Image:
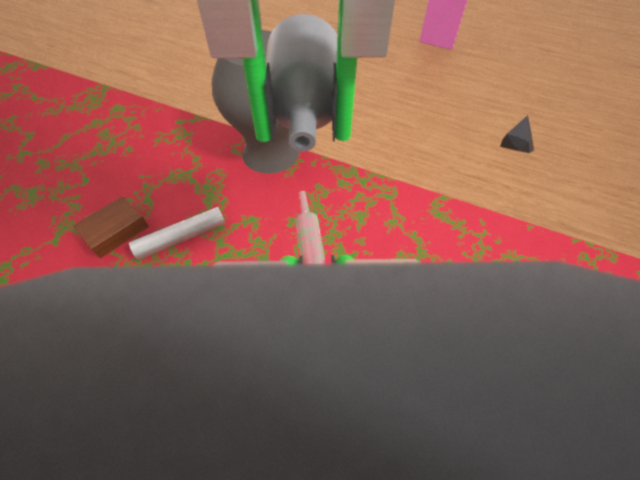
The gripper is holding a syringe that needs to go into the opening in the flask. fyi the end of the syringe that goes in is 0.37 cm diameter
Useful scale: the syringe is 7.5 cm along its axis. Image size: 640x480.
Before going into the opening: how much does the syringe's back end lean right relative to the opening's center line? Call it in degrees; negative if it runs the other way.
+7.4
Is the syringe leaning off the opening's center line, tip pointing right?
no
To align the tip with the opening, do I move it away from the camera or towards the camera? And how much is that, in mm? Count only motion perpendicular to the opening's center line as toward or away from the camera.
5.8 mm towards
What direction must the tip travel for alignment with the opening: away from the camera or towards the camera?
towards
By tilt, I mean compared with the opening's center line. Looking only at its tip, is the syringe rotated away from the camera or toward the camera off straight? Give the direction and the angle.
Away from the camera, 6.4°
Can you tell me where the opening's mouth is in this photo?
(302, 141)
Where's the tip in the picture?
(302, 193)
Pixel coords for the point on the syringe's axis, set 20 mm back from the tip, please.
(307, 224)
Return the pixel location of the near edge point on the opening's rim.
(302, 136)
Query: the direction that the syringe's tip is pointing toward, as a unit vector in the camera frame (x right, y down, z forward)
[-0.14, -0.78, 0.60]
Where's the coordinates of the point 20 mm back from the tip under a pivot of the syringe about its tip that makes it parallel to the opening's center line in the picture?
(301, 227)
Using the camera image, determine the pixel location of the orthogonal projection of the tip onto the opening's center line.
(301, 185)
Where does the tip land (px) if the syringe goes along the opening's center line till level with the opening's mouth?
(303, 150)
